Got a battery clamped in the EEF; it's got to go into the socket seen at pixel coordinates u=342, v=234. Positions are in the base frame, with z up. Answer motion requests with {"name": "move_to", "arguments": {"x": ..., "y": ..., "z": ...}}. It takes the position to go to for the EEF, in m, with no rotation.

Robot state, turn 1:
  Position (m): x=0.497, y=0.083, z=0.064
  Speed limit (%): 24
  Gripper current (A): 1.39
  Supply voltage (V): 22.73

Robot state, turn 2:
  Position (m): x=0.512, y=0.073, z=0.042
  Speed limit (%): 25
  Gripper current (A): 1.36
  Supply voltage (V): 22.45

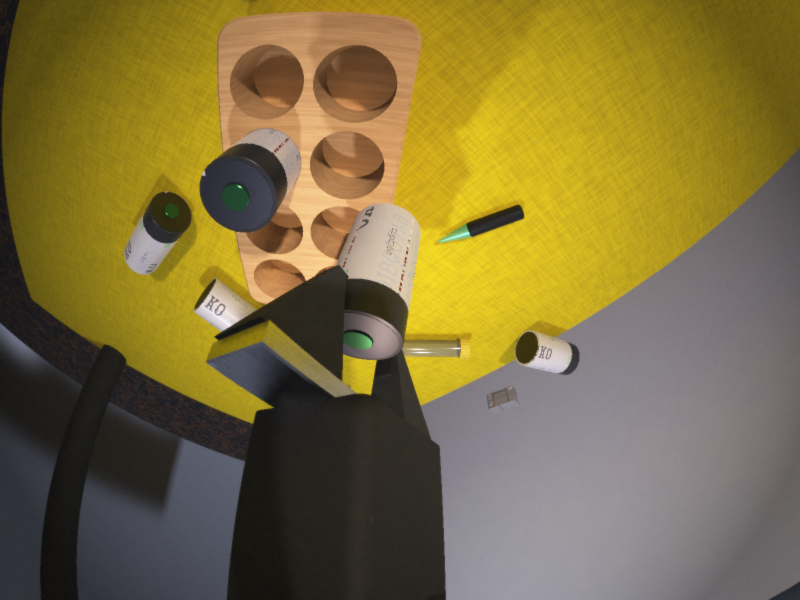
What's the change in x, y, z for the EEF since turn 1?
x=0.015, y=-0.010, z=-0.022

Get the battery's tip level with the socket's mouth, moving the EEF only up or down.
{"name": "move_to", "arguments": {"x": 0.512, "y": 0.073, "z": 0.038}}
